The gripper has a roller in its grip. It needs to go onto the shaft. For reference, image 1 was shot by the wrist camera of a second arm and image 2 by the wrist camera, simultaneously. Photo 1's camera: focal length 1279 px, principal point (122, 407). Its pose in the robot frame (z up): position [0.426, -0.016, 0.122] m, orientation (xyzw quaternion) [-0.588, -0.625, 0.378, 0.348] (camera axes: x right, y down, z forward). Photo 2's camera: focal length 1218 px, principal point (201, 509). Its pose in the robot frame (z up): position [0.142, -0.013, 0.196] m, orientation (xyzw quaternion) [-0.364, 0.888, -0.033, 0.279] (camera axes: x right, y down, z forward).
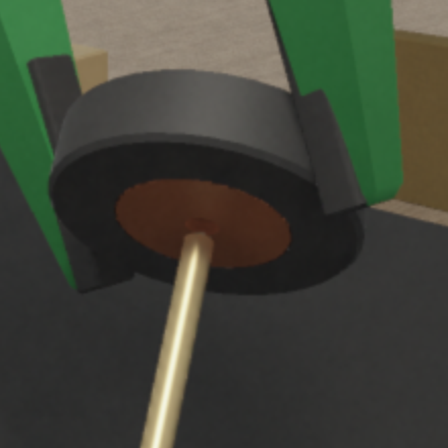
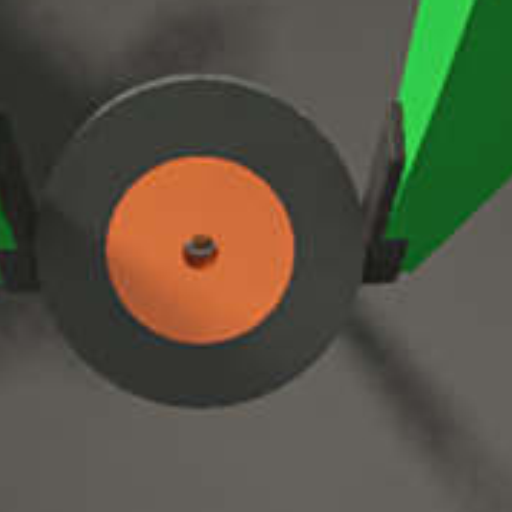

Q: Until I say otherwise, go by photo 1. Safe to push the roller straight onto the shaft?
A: Yes. It's lined up and straight, so guide it straight on.
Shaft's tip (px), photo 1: (200, 236)
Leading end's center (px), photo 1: (202, 226)
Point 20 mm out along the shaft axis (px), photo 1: (225, 113)
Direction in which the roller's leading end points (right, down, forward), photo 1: [-0.20, 0.93, -0.32]
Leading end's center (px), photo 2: (199, 238)
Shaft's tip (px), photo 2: (199, 235)
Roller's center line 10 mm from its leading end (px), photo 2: (200, 252)
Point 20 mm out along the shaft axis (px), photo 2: (200, 265)
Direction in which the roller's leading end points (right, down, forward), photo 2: [-0.01, -0.40, 0.92]
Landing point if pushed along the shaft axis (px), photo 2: (199, 236)
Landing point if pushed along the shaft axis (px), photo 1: (200, 236)
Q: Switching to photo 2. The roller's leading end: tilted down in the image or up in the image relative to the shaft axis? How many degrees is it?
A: 0°
